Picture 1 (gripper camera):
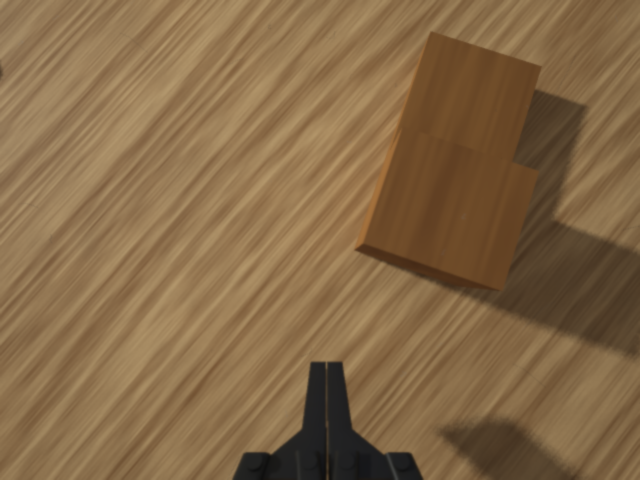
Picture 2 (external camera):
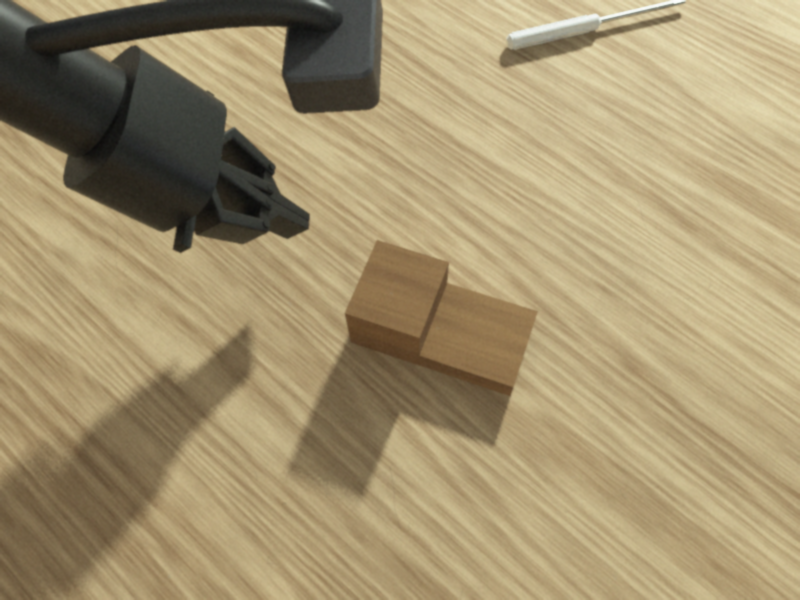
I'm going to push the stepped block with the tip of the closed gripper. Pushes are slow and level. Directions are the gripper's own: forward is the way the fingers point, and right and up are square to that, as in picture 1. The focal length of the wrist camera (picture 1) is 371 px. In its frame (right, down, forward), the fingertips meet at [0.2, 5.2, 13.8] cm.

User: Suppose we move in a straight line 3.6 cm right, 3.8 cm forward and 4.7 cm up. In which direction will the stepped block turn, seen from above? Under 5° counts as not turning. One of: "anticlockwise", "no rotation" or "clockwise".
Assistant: no rotation

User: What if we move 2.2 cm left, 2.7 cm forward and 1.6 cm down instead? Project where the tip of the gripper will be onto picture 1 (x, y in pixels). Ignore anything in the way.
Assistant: [279, 349]

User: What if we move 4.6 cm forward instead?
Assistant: [325, 295]
